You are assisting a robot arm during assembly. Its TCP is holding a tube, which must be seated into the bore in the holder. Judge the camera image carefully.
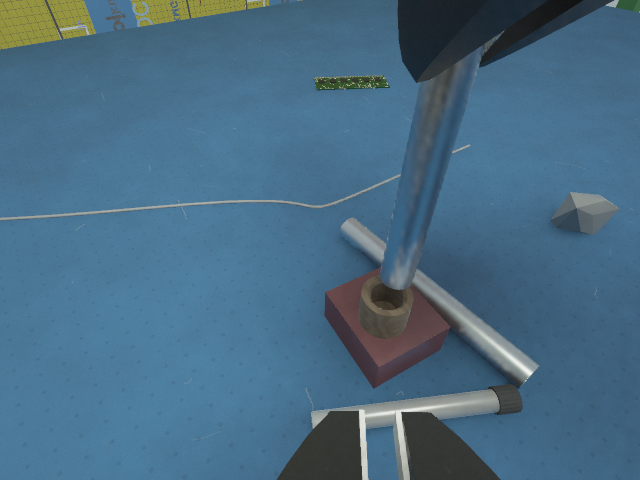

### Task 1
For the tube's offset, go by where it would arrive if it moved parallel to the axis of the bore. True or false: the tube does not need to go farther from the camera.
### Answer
True

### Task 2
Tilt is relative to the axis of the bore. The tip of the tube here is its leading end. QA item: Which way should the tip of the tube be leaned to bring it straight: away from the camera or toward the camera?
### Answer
The tip should be leaned 2° away from the camera.

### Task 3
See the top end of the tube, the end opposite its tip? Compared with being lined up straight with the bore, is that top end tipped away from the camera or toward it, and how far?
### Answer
Away from the camera, 2 degrees.

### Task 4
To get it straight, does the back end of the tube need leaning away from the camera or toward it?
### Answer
Toward the camera

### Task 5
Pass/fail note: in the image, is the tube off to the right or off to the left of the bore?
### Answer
Off to the right
